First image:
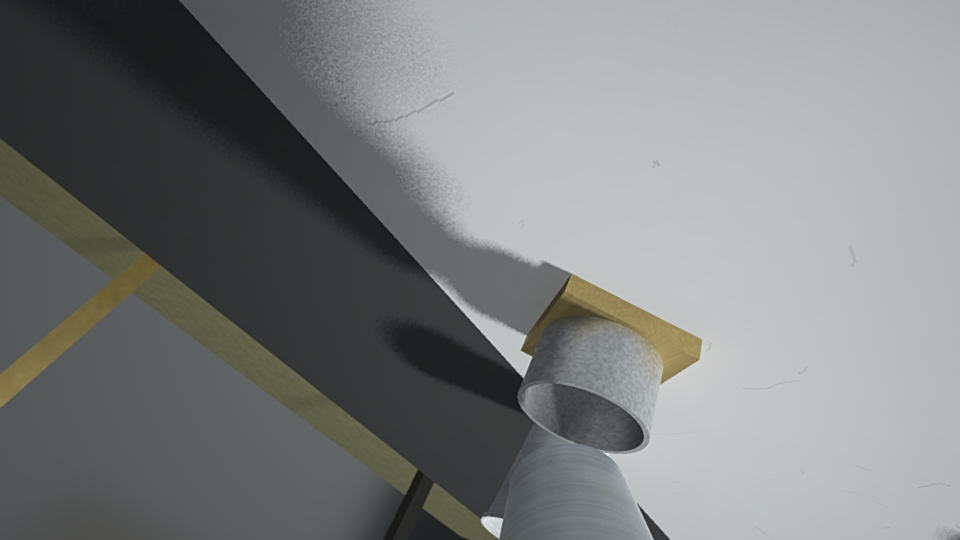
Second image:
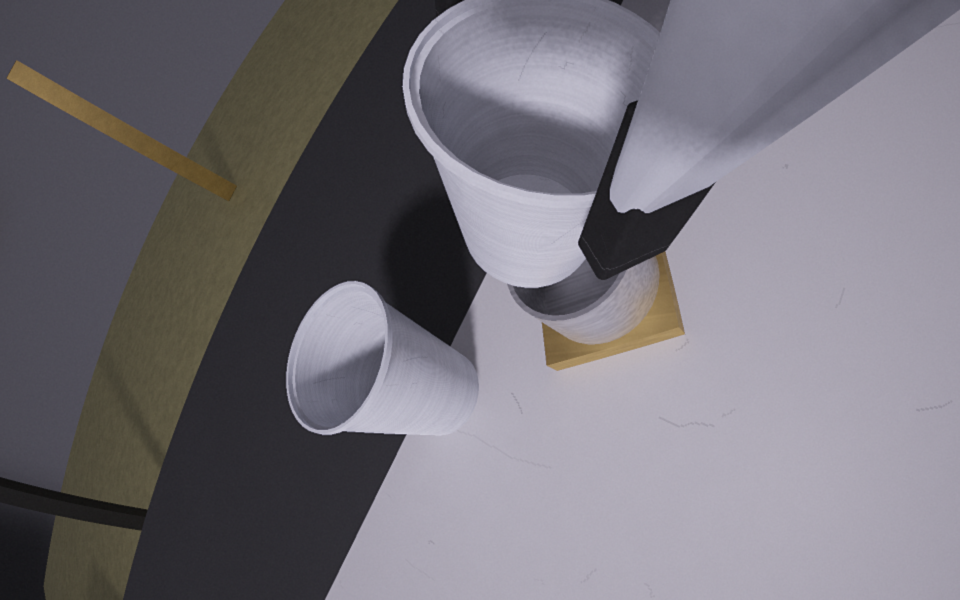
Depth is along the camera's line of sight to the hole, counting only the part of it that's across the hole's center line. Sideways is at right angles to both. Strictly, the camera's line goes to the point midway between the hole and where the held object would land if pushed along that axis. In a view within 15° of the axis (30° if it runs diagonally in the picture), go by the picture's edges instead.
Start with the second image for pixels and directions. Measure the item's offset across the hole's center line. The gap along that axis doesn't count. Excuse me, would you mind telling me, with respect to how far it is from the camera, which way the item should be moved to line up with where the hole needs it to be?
Farther from the camera
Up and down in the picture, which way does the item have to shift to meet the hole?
Up
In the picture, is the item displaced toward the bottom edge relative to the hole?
Yes
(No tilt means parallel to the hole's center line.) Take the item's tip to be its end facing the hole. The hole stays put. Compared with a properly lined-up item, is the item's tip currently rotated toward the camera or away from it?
The tip is rotated 27° away from the camera.
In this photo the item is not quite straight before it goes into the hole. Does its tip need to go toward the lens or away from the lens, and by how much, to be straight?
Toward the lens, 27°
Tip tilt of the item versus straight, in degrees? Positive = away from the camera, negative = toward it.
+27°
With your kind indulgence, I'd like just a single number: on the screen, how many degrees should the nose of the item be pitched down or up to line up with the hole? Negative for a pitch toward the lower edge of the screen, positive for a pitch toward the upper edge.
+24°
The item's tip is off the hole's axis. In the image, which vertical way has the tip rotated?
Down
